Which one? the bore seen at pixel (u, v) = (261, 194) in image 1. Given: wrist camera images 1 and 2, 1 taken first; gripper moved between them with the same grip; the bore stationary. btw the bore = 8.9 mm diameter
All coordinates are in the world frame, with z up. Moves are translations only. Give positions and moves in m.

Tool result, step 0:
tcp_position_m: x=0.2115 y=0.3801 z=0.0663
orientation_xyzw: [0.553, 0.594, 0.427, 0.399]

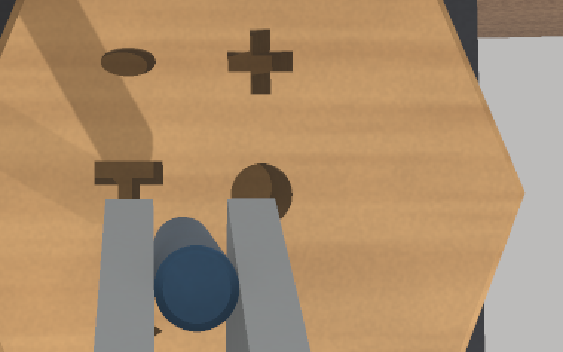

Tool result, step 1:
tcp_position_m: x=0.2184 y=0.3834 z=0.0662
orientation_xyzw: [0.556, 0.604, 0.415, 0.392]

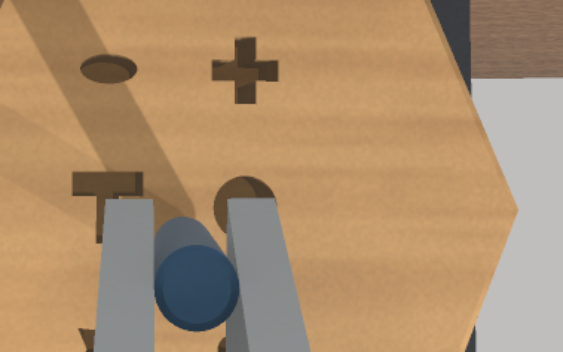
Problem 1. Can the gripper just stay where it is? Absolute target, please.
x=0.2184 y=0.3834 z=0.0662
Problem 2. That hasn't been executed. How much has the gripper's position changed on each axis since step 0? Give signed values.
x=0.0069 y=0.0033 z=-0.0001
